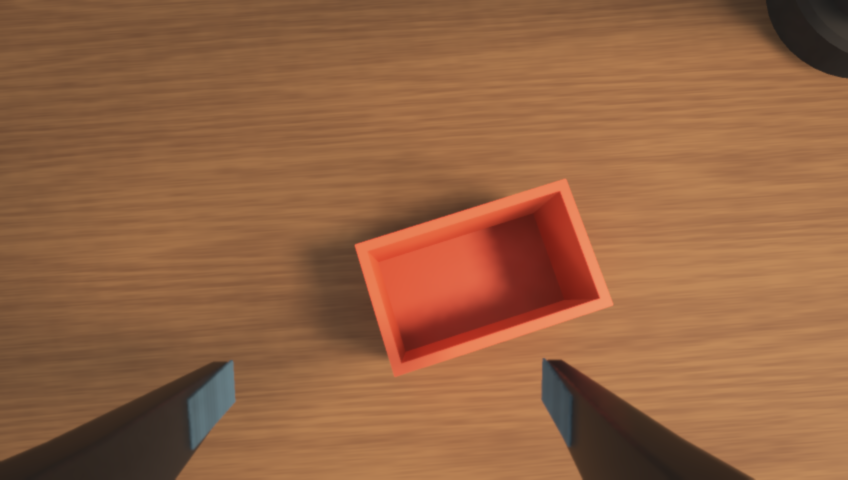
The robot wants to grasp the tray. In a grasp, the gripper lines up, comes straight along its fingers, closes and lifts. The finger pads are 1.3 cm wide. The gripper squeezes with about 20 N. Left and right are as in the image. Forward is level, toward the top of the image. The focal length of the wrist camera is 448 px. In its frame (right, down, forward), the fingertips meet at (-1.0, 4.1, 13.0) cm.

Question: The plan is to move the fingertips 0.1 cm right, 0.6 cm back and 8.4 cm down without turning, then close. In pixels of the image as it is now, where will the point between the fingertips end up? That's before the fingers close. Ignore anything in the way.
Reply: (403, 364)

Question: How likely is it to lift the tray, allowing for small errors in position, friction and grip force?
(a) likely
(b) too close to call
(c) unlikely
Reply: c
